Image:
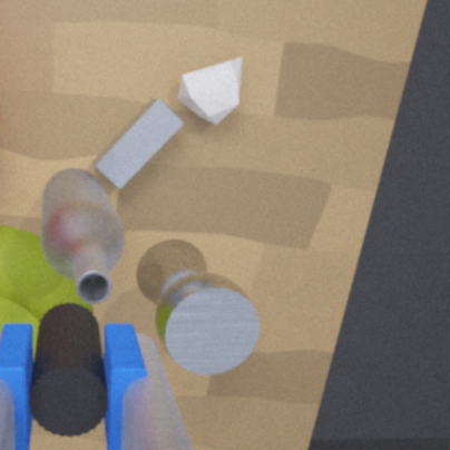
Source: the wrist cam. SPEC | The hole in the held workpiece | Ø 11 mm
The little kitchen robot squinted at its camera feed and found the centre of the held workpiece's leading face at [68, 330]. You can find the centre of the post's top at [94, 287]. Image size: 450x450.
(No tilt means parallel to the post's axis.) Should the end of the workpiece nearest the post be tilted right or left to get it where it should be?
left
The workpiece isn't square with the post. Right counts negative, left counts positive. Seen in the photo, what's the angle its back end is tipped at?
2°
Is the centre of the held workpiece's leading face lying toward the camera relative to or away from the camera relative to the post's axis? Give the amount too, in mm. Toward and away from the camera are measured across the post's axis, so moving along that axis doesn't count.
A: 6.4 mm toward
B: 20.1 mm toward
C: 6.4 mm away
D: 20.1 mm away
C
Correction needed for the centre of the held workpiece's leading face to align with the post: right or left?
Right
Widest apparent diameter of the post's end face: 36 px
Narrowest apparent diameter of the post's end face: 33 px
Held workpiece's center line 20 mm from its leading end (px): [68, 371]
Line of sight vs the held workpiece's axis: 27°
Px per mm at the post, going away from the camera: 3.2
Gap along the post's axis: 11.2 mm
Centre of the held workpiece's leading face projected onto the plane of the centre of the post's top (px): [67, 312]
